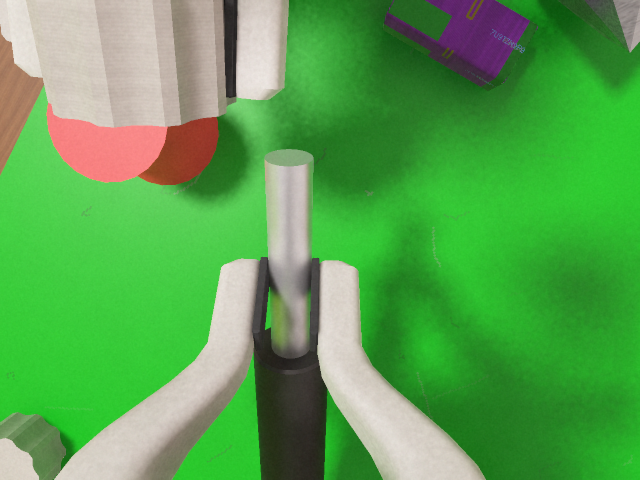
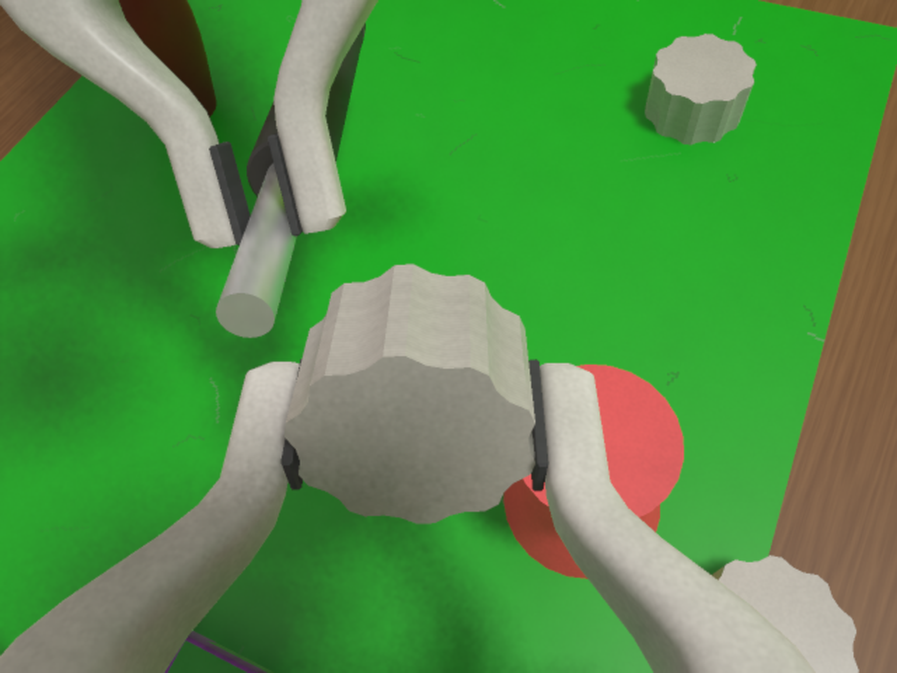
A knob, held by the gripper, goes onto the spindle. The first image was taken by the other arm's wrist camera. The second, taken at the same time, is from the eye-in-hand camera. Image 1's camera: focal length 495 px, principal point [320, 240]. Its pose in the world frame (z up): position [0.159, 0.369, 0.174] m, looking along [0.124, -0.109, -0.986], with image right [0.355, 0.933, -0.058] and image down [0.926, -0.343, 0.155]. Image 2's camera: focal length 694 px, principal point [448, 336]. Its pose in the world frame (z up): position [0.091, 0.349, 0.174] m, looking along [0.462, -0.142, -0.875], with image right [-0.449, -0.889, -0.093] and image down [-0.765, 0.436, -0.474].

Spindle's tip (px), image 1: [288, 157]
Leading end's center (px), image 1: [146, 100]
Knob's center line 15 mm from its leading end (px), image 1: [135, 6]
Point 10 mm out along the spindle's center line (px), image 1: [288, 99]
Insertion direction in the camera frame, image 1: [-0.02, 0.87, 0.50]
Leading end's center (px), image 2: [418, 354]
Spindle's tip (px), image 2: [245, 315]
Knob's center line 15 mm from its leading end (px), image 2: [413, 435]
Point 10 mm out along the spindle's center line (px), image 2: [230, 361]
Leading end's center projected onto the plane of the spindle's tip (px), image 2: [419, 319]
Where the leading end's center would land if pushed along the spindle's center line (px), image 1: [153, 143]
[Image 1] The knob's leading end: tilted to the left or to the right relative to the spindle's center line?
Left
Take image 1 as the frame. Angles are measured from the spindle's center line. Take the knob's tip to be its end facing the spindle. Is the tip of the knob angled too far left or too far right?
Too far left
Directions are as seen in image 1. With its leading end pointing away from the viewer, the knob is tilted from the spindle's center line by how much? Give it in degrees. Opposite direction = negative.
1
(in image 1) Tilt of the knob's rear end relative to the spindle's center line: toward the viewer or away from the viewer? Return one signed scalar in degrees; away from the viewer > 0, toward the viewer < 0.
-1
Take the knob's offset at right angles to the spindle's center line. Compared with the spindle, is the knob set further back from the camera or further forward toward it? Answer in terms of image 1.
Further back
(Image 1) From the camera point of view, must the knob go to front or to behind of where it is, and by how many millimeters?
To front, 11 mm
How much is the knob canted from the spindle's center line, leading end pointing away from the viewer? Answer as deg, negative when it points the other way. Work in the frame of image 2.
0
